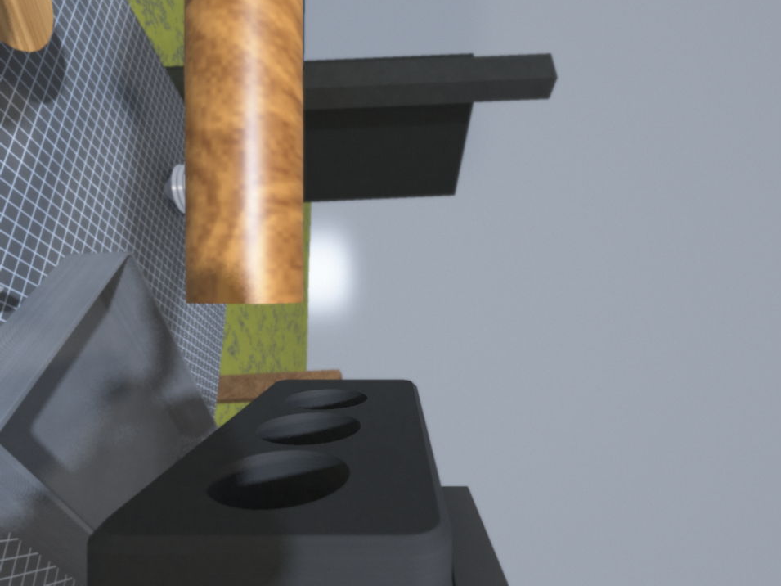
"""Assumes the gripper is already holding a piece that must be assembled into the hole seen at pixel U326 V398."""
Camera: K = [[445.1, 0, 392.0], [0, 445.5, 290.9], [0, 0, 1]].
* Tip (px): (246, 302)
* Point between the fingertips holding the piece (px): (245, 14)
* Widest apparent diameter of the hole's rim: 83 px
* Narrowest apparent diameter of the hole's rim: 20 px
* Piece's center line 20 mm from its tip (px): (246, 160)
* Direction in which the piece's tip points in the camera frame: [0.00, 1.00, 0.01]
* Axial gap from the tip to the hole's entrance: 21 mm
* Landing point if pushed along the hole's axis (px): (246, 449)

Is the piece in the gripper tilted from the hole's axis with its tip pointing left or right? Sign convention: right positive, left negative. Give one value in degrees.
0

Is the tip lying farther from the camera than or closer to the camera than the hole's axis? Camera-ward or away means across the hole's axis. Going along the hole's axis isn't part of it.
Closer
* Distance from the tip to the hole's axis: 30 mm
